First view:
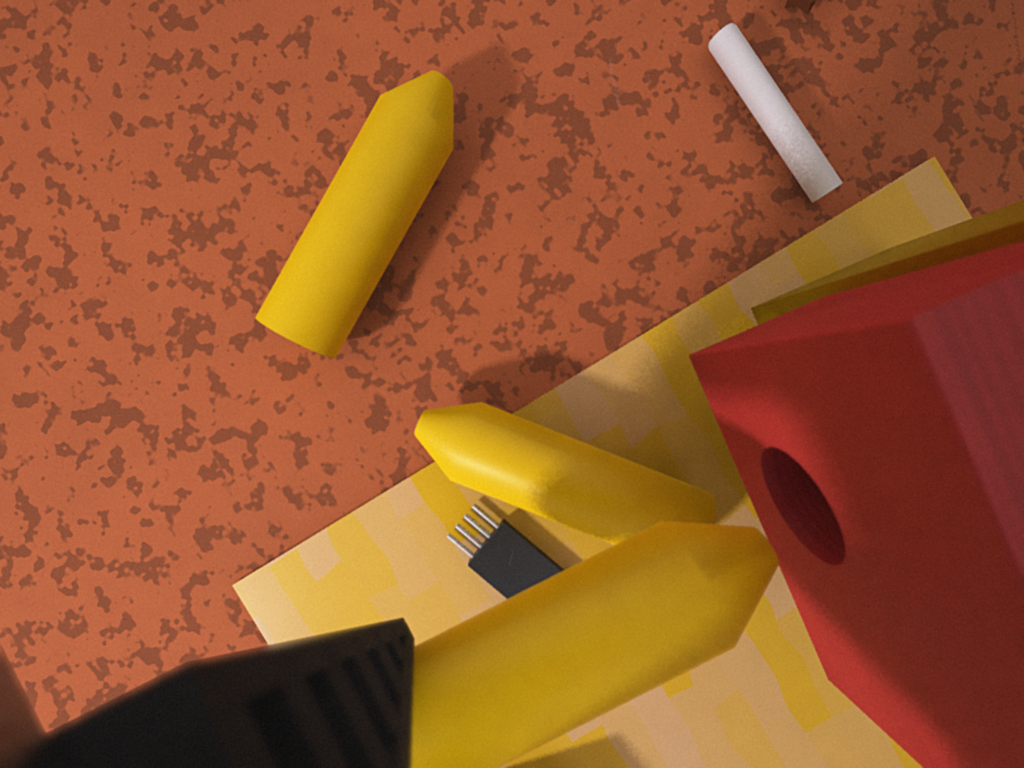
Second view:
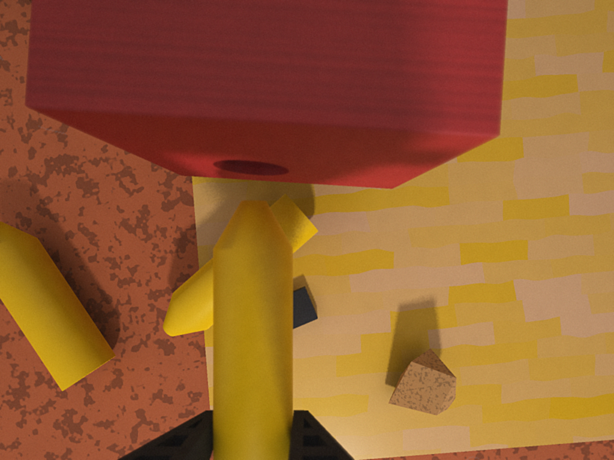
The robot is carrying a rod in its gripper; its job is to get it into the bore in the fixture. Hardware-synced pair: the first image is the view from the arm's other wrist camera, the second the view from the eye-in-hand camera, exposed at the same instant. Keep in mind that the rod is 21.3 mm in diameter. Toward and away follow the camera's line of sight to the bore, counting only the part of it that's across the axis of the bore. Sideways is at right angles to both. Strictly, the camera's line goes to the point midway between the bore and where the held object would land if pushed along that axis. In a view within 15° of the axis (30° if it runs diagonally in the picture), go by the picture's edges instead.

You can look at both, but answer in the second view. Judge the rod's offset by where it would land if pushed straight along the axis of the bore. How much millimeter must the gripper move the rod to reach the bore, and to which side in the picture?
1.1 mm to the left

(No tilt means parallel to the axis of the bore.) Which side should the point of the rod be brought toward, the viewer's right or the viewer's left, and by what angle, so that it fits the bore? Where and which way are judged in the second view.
The viewer's right, 4°

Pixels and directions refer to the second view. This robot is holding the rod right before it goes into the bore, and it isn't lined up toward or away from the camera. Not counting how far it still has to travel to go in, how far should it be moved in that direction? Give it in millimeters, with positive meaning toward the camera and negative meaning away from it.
-5.2 mm
